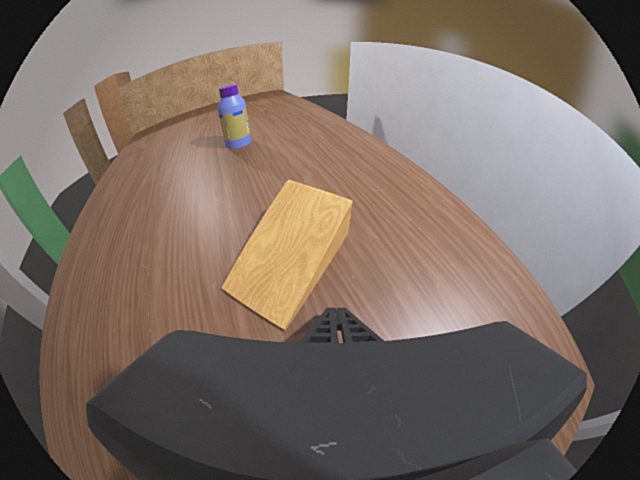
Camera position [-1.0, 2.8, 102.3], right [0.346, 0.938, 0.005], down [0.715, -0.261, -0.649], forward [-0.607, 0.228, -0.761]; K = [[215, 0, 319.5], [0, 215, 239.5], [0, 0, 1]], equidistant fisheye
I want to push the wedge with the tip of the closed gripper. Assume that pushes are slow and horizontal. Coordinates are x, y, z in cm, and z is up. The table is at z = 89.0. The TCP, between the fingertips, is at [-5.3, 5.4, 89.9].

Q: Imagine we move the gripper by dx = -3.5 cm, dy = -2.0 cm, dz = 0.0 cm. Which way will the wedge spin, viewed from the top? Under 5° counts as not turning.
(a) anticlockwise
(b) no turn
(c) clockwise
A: c

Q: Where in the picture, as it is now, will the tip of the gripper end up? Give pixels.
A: [288, 274]

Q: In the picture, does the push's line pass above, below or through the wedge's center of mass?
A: Below it
